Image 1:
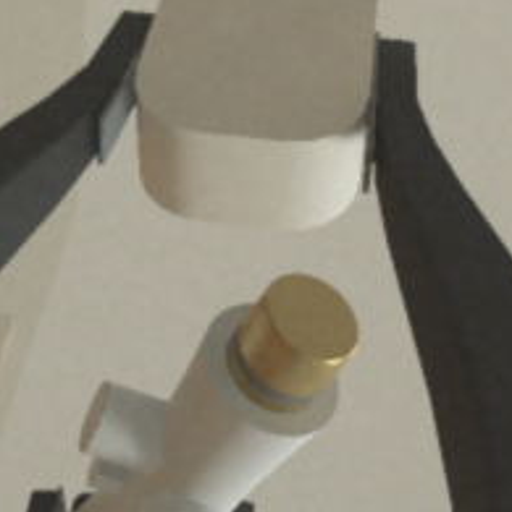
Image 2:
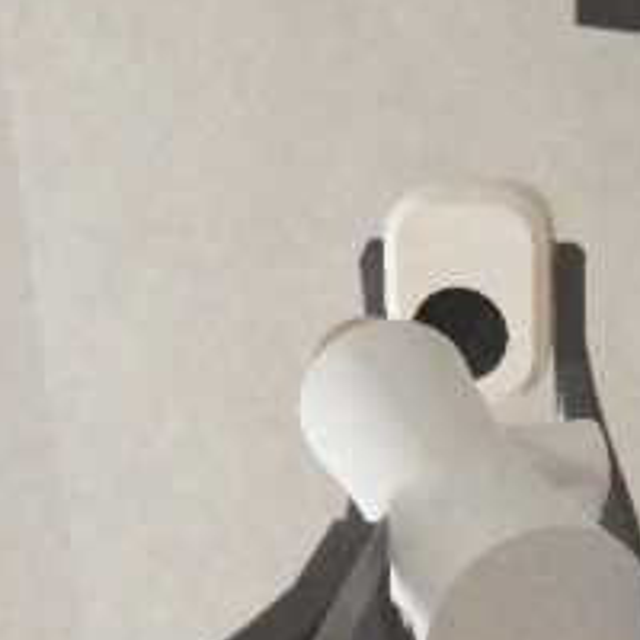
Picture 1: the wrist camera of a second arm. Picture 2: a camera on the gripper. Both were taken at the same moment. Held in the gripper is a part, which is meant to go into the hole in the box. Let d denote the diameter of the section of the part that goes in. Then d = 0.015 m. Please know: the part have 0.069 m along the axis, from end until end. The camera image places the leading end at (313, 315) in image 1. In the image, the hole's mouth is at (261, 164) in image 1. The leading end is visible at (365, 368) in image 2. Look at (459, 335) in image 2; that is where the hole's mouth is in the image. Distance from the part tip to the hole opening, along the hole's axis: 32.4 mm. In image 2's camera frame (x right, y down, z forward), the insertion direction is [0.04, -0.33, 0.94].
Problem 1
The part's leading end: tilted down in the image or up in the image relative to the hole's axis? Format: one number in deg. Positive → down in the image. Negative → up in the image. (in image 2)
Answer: -7

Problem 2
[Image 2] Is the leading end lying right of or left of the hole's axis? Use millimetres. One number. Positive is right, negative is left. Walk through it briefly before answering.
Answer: Leading end at (365, 368), hole at (459, 335)
Gap along the axis ≈ 32.4 mm
Pushed straight in, it lands at (407, 315)
Its miss has a component of 50.8 px left
Scale that way ≈ 6.44 px/mm
Offset = 50.8 / 6.44 = 7.9 mm
So: -7.9

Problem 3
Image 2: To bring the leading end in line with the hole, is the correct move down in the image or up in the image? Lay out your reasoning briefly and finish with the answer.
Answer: Leading end at (365, 368), hole at (459, 335)
Gap along the axis ≈ 32.4 mm
Pushed straight in, it lands at (407, 315)
Its miss has a component of 19.7 px up in the image
Scale that way ≈ 6.36 px/mm
Offset = 19.7 / 6.36 = 3.1 mm
So: down

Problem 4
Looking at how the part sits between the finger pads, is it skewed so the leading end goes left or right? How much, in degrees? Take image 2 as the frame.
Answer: left, 25°

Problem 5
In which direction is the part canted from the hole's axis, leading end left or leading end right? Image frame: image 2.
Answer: left

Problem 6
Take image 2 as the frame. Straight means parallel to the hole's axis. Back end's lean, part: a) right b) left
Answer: a

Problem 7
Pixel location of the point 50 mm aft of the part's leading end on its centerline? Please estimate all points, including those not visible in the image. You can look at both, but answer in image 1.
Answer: (165, 501)

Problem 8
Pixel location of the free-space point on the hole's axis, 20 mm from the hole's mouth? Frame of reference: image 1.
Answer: (256, 270)

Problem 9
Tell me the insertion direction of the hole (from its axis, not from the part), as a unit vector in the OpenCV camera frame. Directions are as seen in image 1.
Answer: [0.08, -0.78, -0.62]

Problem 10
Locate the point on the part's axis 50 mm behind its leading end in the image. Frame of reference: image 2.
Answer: (478, 538)

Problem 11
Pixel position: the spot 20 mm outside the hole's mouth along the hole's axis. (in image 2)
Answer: (439, 368)

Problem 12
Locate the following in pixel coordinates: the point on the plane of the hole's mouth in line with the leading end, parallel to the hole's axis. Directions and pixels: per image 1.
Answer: (330, 153)

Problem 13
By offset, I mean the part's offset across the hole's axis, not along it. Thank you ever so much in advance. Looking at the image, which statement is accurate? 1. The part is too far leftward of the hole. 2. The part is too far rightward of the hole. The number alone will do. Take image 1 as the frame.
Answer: 2

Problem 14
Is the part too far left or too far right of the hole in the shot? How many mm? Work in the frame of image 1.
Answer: Right, 8.1 mm
